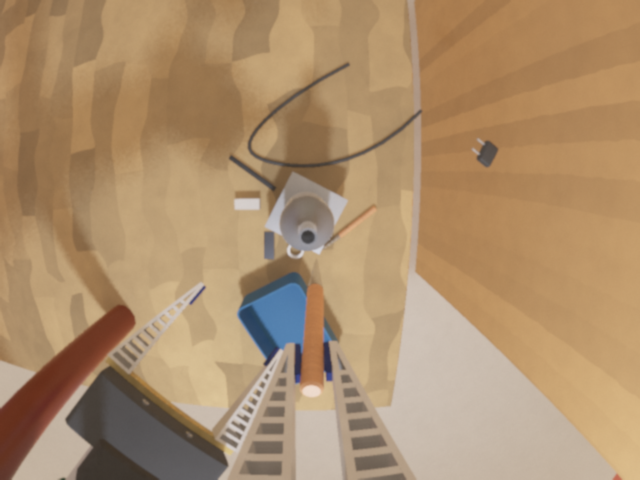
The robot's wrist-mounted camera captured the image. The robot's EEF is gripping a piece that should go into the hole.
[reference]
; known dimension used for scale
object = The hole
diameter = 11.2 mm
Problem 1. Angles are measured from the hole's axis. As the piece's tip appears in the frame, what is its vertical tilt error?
Tip tilted up
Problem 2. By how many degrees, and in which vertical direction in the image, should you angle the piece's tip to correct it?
10° down
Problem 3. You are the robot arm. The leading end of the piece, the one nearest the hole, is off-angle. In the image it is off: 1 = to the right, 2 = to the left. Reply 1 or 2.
1
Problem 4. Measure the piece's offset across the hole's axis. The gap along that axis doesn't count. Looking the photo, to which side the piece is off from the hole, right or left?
Right
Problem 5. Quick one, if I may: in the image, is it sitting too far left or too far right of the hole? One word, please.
right
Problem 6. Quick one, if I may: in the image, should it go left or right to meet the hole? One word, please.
left
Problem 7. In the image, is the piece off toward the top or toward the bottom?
Bottom
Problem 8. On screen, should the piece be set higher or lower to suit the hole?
higher
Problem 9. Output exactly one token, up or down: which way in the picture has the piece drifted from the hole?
down
